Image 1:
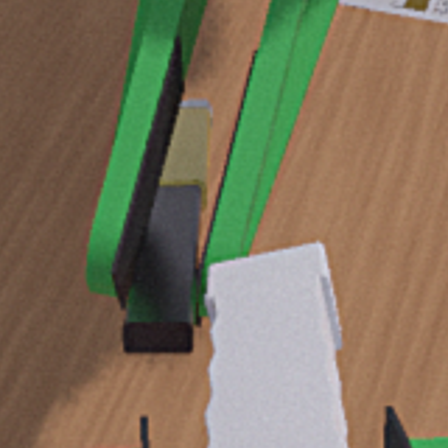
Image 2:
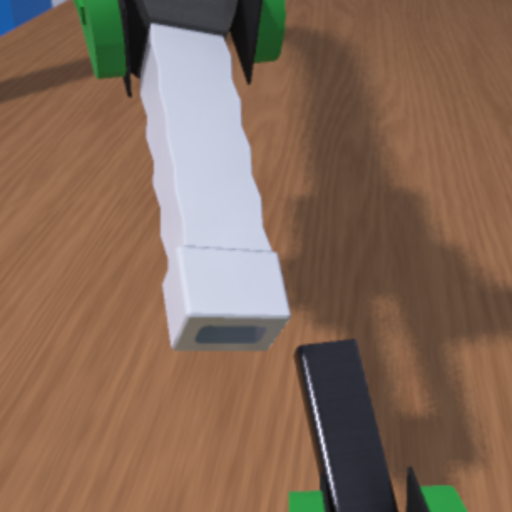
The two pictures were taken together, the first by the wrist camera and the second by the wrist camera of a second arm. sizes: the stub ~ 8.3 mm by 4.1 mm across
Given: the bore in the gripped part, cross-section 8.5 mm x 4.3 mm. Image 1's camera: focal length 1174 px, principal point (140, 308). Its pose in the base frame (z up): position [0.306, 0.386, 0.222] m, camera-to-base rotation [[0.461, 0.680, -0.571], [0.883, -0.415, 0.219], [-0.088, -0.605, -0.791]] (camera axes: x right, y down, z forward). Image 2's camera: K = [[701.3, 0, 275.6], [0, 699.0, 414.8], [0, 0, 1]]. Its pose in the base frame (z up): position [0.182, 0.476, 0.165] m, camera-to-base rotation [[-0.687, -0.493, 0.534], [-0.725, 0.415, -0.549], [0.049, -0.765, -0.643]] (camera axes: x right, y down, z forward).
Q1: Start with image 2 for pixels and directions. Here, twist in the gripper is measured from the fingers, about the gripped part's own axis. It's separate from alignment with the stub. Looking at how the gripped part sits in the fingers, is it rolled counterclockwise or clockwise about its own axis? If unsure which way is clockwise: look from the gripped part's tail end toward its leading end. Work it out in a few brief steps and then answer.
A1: Across its leading end, its midline runs from (178, 334) to (280, 335)
Square in the fingers, that would run from (177, 340) to (283, 329)
So it's rolled about 13° counterclockwise
Final answer: counterclockwise

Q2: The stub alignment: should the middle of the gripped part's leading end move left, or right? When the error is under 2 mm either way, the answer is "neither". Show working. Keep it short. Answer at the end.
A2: Leading end at (230, 334), stub at (324, 348)
Gap along the axis ≈ 0.5 mm
Pushed straight on, it lands at (231, 338)
Its miss has a component of 89.0 px left
Scale that way ≈ 7.87 px/mm
Offset = 89.0 / 7.87 = 11.3 mm
Final answer: right

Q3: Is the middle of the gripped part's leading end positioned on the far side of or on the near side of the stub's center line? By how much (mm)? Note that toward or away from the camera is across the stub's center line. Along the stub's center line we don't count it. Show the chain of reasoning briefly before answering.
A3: Image 2: leading end at (230, 334), stub at (324, 348)
Image 1: leading end at (272, 288), stub at (157, 338)
Let g be the gap along the axis, d the offset away from image 2's camera, and s the offset to the right in image 2
s ≈ -11.3 mm
In image 2 it looks 4.2 mm out along the axis: 0.93 g - 0.37 d - 0.02 s = 4.2
In image 1 it looks -7.3 mm out along the axis: 0.4 g + 0.91 d - 0.07 s = -7.3
Solving: g = 0.6 mm, d = -9.2 mm
Final answer: 9.2 mm to the near side

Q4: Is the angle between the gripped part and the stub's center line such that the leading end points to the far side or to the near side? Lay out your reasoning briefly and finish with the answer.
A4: Leading end at (230, 334)
50 mm back along its center line: (177, 35)
If it were straight, that would be at (171, 19)
The difference has a component of 16.8 px to the far side
At about 5.83 px/mm, that's 16.8 / 5.83 = 2.9 mm
Its tail end leans asin(2.9 / 50) = 3° that way, so its leading end points to the near side
Final answer: near side

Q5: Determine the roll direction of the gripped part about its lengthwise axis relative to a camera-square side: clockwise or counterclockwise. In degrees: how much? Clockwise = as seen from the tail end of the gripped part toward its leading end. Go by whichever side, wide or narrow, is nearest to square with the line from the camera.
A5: 22° counterclockwise

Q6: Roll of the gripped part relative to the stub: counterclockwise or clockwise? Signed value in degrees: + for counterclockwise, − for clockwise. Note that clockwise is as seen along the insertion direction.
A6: 12

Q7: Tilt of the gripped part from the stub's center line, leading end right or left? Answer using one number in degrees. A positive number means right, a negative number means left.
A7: 0

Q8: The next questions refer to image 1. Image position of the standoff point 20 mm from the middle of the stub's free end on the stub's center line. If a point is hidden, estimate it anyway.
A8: (147, 417)

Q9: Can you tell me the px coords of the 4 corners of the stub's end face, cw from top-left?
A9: (121, 322), (193, 321), (194, 354), (123, 354)

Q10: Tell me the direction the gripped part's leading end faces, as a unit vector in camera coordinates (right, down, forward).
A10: [0.08, -0.42, 0.90]

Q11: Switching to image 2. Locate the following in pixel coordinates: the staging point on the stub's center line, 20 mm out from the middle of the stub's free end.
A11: (295, 220)

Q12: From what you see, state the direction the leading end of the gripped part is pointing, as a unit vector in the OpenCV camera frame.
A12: [0.18, 0.92, -0.35]

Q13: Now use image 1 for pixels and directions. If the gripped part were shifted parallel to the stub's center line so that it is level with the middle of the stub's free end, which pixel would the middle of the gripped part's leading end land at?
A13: (272, 286)

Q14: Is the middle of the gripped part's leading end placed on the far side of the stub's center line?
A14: no

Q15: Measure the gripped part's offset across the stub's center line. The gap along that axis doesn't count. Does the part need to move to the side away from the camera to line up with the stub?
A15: Yes
